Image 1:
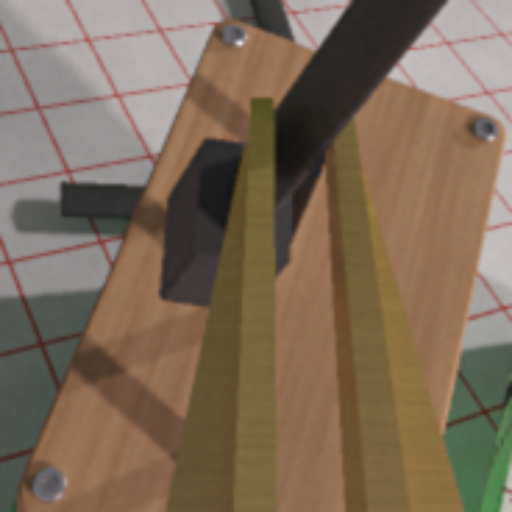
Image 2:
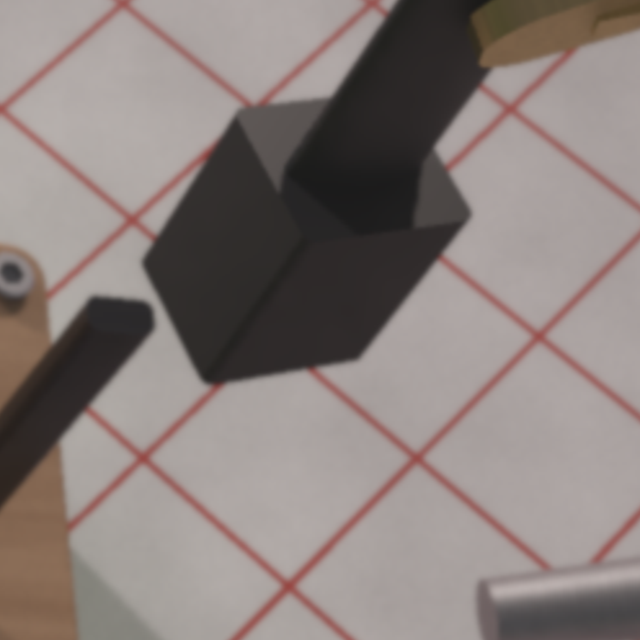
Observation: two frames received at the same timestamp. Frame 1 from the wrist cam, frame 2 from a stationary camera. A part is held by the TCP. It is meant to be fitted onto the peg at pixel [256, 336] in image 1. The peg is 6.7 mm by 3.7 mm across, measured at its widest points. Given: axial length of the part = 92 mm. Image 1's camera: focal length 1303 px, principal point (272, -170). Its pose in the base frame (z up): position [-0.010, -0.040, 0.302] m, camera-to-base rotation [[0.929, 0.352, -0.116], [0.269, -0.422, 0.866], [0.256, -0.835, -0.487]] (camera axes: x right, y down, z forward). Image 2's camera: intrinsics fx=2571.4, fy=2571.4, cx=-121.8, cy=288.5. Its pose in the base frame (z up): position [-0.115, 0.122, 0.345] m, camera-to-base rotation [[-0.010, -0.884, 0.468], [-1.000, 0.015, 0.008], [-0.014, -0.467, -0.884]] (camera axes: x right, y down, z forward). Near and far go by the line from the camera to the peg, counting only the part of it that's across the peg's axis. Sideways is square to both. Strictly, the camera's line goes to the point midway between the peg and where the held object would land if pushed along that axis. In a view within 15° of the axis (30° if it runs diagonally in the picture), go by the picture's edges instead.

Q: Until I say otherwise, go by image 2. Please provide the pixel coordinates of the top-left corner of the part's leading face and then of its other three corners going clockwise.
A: (135, 259), (294, 236), (363, 361), (202, 390)
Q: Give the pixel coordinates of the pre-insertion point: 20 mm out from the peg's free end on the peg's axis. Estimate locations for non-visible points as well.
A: (209, 208)
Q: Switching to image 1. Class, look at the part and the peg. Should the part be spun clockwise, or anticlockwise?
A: clockwise
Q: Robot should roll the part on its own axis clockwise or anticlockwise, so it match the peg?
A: clockwise
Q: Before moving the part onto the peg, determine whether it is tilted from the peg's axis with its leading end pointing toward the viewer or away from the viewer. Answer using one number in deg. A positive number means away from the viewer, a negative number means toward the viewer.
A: 0.9
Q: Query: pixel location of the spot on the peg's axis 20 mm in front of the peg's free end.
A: (279, 284)
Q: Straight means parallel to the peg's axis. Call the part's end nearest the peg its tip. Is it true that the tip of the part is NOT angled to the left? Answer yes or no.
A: no
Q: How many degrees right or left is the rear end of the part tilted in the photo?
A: 8.4° right.
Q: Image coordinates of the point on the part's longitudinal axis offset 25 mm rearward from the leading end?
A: (258, 183)
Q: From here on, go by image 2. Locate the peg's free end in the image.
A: (121, 315)
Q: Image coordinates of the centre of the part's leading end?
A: (250, 310)
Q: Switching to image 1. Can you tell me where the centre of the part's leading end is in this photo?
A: (206, 251)
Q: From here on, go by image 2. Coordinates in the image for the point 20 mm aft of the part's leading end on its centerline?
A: (358, 158)
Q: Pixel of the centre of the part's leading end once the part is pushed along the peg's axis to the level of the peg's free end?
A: (141, 429)
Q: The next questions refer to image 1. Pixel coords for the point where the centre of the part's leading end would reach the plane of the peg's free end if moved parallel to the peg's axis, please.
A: (186, 314)
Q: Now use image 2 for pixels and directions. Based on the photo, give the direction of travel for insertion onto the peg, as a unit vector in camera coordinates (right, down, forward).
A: [-0.29, 0.46, 0.84]
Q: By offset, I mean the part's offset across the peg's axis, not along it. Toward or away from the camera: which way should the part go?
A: Away from the camera
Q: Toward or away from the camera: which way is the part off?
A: Toward the camera
